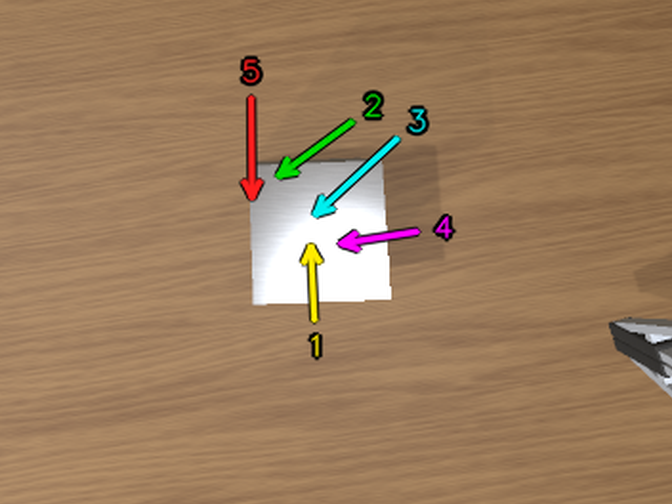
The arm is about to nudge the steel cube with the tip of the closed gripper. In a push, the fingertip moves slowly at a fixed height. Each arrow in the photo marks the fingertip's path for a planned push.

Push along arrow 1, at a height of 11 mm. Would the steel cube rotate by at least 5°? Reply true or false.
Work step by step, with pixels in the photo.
The push goes from [314, 319] to [310, 246].
In the photo, it goes mostly up.
The center of mass is at [312, 222]. Projected to the push's height, it's at [309, 217].
The push's line passes through the center of mass.
Pushing up, through the center of mass, slides it with almost no turn.
Answer: false
